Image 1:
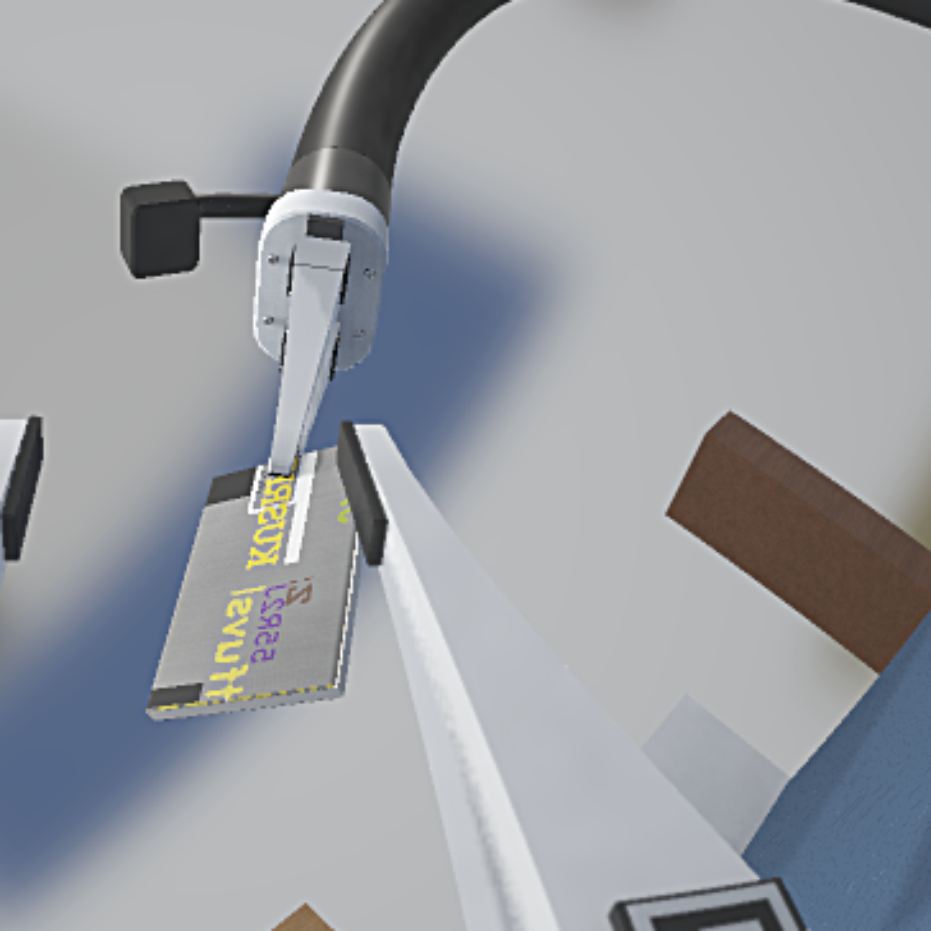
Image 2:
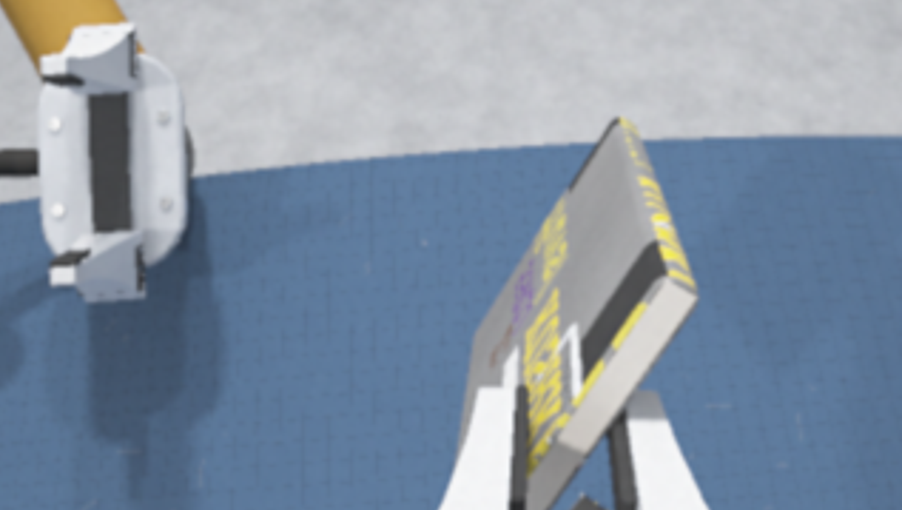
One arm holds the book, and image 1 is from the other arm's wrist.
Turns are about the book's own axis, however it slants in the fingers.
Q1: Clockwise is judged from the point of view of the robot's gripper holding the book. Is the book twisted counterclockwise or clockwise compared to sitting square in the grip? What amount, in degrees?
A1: clockwise, 30 degrees

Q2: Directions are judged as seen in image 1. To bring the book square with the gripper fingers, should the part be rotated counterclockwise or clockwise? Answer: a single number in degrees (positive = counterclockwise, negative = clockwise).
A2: -30
